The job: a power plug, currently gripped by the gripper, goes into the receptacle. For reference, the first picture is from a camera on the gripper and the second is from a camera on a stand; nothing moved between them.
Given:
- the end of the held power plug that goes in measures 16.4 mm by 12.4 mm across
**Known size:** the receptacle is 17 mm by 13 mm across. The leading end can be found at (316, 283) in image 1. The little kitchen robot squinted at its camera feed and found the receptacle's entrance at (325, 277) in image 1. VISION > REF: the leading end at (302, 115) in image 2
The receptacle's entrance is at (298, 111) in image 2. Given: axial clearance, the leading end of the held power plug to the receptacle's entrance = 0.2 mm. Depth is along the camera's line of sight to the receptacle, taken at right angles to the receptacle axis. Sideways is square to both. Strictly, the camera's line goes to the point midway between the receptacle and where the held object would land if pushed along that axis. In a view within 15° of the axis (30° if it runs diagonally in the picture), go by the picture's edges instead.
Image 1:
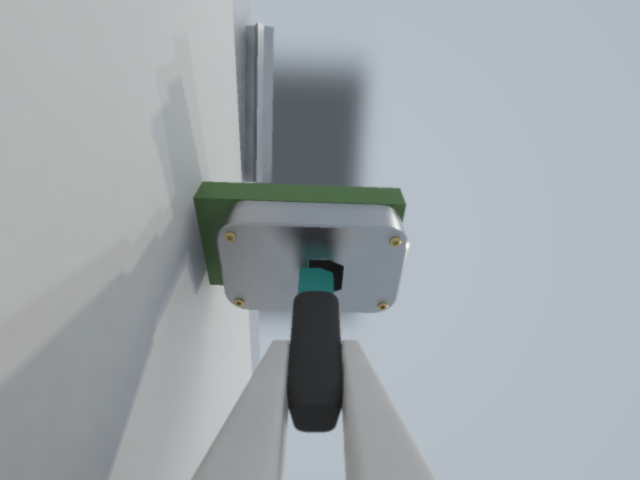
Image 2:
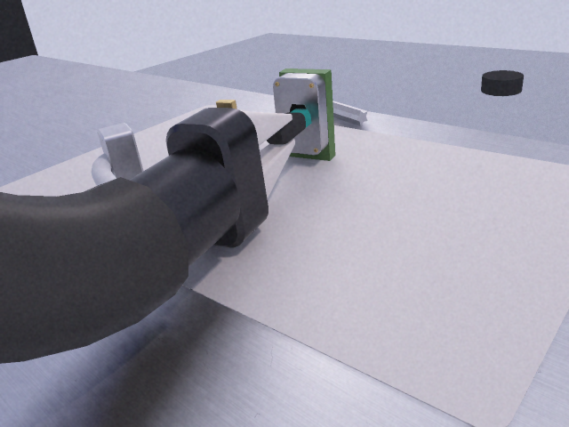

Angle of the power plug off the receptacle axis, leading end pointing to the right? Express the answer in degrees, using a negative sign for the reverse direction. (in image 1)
0.0
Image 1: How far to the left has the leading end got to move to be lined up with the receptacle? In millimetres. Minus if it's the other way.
-3.6
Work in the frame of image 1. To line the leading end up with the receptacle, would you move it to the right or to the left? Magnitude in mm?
Right, 3.6 mm
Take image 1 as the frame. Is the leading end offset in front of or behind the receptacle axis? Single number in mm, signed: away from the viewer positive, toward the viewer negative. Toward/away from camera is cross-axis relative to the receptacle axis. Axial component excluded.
3.1
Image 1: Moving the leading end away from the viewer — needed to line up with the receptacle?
No
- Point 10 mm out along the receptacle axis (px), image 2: (293, 115)
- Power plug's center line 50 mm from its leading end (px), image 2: (275, 136)
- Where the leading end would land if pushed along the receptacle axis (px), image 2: (302, 115)
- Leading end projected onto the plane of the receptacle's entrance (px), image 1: (316, 283)
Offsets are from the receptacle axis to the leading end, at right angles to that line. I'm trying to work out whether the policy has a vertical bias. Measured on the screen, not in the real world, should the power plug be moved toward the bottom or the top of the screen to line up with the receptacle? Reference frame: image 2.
Top
